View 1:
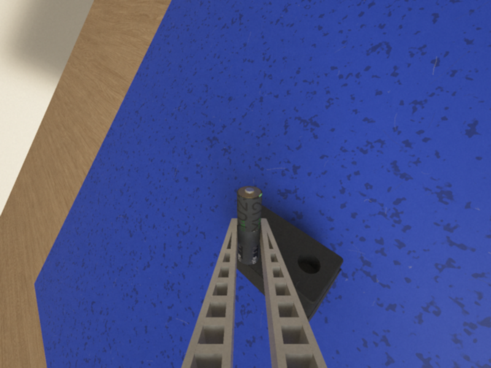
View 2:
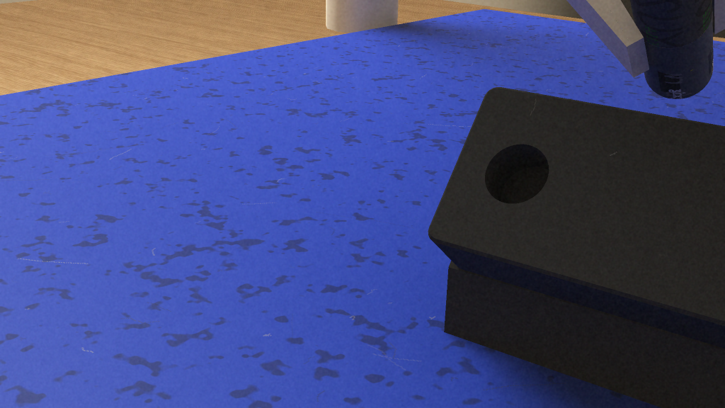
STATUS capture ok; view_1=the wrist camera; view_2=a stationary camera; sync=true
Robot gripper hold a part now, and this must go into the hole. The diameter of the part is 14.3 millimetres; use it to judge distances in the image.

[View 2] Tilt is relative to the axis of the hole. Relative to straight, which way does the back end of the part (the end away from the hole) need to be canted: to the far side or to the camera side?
Far side
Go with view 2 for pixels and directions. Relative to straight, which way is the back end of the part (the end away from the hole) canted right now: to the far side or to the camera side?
Camera side
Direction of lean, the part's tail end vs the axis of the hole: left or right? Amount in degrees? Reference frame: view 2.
1° right
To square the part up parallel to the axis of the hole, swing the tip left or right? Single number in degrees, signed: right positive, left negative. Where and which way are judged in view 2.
1
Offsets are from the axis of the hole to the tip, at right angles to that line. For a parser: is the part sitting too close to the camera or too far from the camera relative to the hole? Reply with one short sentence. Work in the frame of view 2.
It is too far from the camera.
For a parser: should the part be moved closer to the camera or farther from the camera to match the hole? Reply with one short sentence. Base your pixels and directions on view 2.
It should be moved closer to the camera.
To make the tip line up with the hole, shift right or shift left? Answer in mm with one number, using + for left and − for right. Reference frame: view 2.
42
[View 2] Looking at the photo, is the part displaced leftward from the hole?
No
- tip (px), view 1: (248, 256)
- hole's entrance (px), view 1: (308, 263)
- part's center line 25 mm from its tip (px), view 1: (248, 226)
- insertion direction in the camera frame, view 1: [-0.01, 0.80, 0.60]
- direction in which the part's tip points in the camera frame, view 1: [0.00, 0.89, 0.45]
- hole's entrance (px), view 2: (516, 173)
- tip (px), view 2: (678, 69)
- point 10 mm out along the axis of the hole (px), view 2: (503, 154)
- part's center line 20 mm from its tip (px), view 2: (674, 29)
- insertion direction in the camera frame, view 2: [0.42, 0.40, 0.82]
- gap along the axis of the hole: 7 mm
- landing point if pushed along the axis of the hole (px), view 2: (682, 86)
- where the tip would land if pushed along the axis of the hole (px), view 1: (248, 262)
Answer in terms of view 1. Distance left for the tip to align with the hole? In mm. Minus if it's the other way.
-40
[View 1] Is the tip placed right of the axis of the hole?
no
